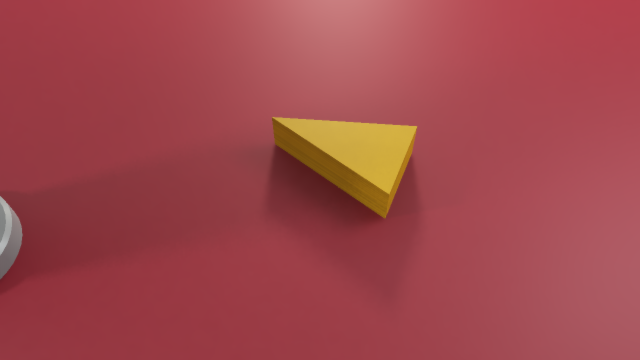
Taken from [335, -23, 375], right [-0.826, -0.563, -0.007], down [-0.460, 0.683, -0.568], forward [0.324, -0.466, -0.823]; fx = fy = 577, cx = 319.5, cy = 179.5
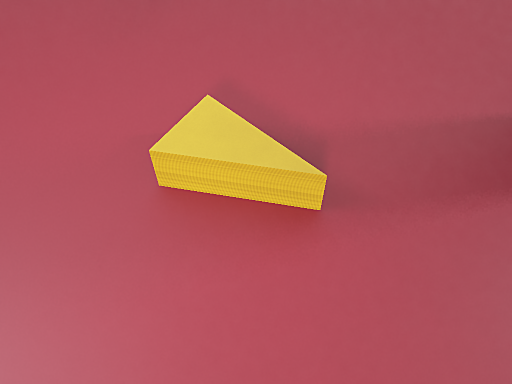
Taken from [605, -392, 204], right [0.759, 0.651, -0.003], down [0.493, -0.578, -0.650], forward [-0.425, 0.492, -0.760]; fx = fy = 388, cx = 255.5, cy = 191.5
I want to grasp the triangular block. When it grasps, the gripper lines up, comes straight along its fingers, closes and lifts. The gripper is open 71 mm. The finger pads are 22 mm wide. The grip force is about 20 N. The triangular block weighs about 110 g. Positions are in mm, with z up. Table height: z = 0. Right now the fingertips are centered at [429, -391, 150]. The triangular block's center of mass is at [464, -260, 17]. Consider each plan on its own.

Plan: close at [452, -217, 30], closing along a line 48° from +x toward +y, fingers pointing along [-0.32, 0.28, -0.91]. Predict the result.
A finger hits the triangular block on the way in.

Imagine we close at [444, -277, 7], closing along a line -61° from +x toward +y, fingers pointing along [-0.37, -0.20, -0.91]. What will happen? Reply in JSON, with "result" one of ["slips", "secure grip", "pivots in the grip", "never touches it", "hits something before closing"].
{"result": "hits something before closing"}

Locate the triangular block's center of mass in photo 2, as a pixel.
[226, 155]

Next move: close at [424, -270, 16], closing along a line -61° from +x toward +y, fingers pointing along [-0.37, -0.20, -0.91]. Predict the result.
It's held firmly, and lifts cleanly.

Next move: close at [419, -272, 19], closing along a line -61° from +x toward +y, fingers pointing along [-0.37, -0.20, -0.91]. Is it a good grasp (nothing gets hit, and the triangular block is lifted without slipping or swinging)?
No.

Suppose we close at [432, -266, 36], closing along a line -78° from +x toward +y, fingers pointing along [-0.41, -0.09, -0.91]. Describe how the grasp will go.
It slips out of the fingers as they lift.

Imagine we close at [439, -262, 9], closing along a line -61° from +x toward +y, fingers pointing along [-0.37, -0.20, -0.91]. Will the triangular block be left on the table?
No.

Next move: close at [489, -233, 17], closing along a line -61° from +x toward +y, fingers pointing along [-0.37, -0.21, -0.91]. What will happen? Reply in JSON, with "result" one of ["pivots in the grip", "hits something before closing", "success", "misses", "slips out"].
{"result": "success"}
